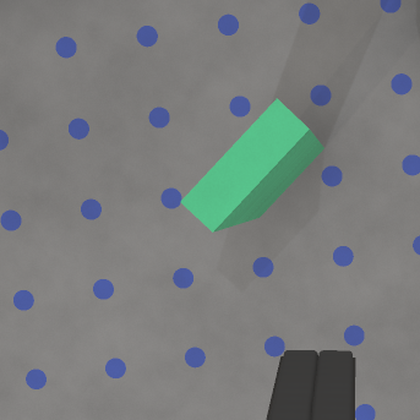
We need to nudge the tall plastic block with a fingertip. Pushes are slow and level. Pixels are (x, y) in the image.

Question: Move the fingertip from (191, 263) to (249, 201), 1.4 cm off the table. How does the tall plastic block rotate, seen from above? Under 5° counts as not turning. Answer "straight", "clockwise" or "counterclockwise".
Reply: straight
